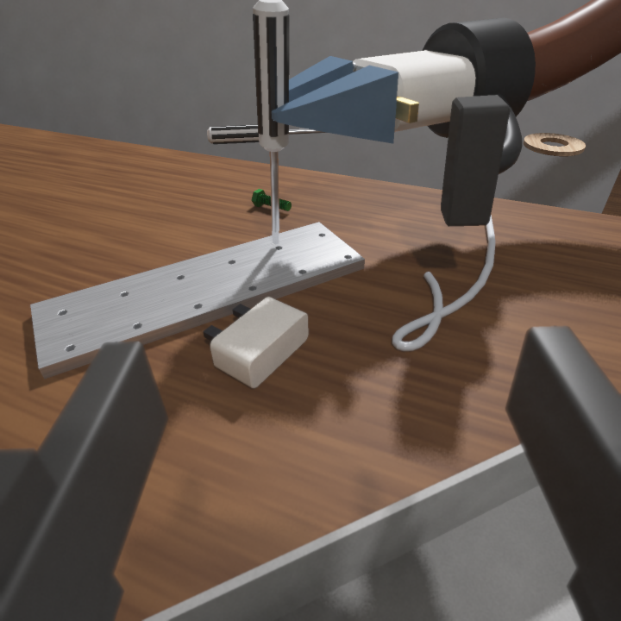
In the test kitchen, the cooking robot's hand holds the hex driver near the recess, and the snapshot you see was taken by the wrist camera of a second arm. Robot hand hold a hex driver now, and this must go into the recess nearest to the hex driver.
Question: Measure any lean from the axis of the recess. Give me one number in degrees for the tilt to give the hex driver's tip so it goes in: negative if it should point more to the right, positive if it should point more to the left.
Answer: -2°
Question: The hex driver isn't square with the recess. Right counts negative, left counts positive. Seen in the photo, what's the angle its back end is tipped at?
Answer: -2°
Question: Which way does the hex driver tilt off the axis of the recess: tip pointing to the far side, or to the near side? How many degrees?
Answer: 5° to the far side
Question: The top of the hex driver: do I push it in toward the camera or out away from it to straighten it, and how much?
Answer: Out away from the camera, 5 degrees
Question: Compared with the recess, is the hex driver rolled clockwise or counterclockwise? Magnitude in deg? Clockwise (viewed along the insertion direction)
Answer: Can't tell exactly from this view: somewhere between 57° clockwise and 4° counterclockwise. A closer look or another angle would help.
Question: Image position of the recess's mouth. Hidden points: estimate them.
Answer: [278, 248]
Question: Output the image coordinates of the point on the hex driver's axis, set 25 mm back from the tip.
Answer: [275, 210]
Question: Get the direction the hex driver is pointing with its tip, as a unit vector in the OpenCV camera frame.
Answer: [-0.04, 0.72, 0.69]
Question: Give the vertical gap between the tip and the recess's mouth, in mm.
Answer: 3.4
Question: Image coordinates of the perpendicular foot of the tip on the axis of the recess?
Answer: [278, 243]
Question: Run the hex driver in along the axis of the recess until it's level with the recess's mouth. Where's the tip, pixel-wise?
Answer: [276, 246]
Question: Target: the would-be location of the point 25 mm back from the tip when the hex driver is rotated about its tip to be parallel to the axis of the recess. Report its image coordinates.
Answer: [273, 208]
